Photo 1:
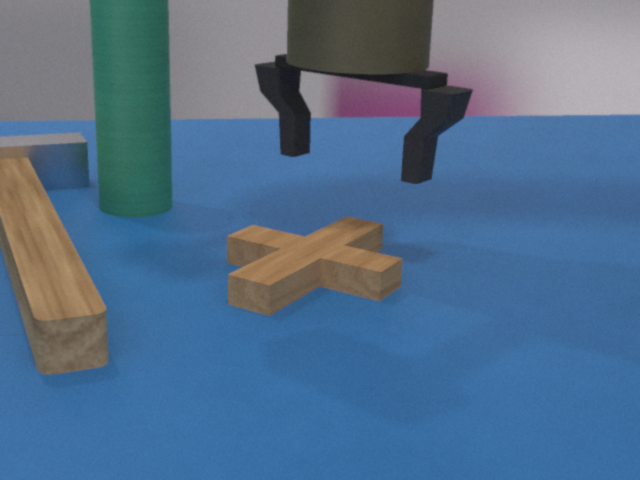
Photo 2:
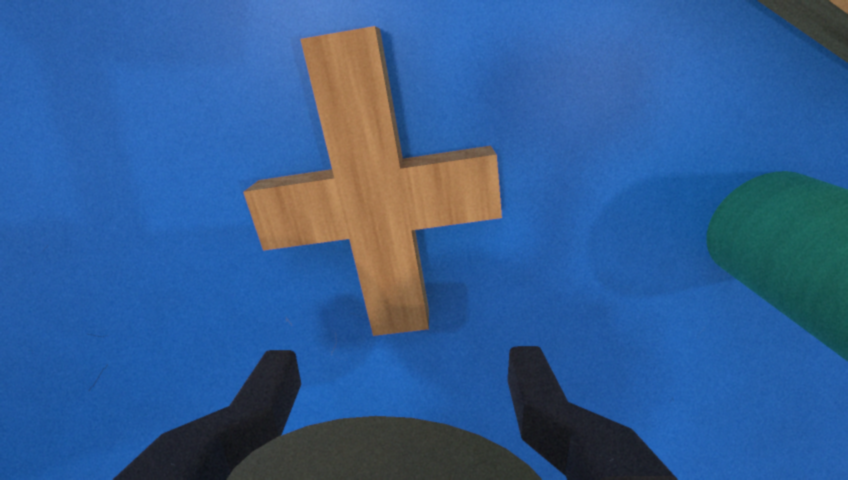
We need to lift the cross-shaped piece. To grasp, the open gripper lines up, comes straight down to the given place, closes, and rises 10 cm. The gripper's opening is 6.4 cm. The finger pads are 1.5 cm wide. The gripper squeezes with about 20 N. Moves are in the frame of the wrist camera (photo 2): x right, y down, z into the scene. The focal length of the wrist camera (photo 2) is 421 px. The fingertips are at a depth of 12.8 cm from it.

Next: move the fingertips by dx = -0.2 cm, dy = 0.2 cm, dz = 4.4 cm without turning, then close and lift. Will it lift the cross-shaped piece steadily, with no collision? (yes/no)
no
